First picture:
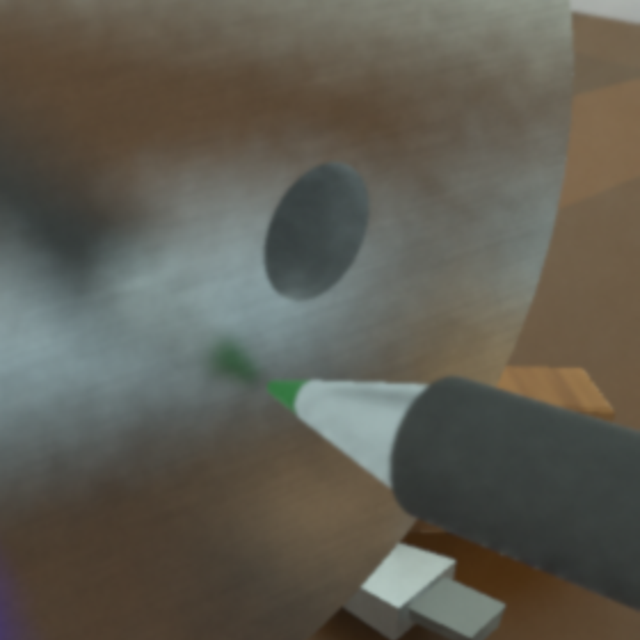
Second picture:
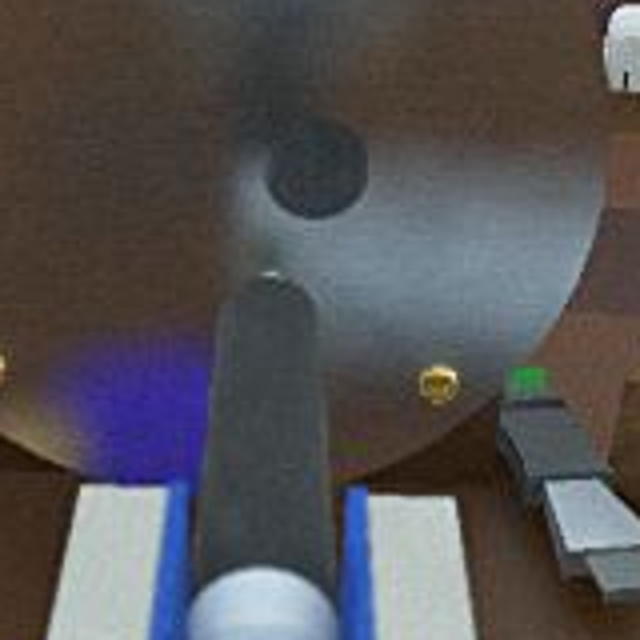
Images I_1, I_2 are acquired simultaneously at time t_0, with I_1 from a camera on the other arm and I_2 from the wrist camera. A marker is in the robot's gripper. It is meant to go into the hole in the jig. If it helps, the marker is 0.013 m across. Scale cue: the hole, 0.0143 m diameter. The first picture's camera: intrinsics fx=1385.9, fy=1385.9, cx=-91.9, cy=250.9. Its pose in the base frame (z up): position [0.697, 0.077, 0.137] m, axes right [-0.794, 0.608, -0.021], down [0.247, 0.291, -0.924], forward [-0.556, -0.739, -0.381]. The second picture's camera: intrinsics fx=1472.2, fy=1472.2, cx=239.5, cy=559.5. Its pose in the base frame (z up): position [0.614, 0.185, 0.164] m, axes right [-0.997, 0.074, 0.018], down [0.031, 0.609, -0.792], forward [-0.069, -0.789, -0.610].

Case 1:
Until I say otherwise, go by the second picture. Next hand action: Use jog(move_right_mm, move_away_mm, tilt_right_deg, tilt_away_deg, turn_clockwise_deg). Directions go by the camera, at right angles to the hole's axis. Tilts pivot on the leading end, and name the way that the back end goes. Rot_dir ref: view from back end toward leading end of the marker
jog(5.9, -14.8, -1, 8, 0)
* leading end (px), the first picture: x=271, y=386
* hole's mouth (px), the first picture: x=317, y=232
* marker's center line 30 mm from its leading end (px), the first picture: x=542, y=484
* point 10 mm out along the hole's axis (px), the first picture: x=399, y=265
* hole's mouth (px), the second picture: x=315, y=169
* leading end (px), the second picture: x=270, y=273
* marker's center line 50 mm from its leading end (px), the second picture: x=267, y=424
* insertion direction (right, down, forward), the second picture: [0.04, -0.61, 0.79]
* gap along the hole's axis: 1.0 mm
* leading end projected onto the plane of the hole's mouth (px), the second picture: x=270, y=270
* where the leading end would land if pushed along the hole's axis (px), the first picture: x=264, y=382
